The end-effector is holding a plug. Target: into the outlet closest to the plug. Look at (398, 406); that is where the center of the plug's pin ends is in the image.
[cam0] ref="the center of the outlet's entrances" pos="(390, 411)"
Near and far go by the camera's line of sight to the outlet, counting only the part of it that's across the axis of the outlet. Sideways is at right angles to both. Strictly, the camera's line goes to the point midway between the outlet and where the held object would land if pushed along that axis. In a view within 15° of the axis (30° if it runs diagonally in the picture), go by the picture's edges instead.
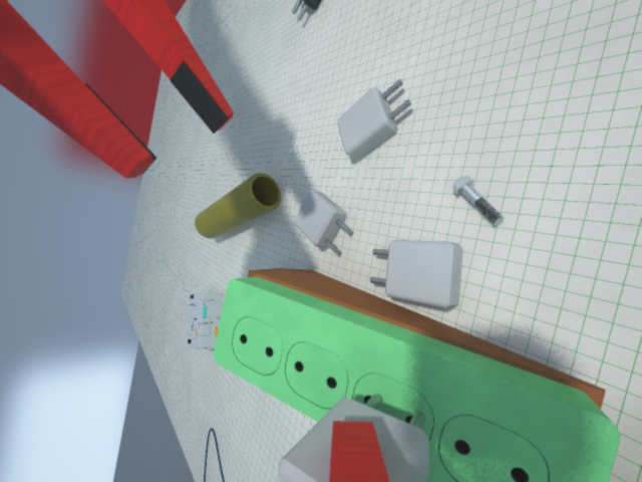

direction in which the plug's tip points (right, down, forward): [0.60, -0.07, 0.80]
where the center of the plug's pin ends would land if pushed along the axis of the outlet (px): (399, 402)
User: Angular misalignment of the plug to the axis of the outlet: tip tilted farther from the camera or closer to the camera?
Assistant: closer
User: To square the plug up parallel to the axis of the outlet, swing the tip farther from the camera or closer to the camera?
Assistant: farther
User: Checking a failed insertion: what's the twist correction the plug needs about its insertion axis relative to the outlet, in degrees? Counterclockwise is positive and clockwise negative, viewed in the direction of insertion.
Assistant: -11°
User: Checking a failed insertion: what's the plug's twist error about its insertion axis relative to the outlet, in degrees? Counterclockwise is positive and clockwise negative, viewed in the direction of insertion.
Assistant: 11°
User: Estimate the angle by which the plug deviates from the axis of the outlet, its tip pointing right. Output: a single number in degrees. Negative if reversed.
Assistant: +8
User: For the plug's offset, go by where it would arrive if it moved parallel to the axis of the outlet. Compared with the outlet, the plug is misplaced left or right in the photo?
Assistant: Right
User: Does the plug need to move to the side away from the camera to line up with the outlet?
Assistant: Yes
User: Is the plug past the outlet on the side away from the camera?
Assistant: No
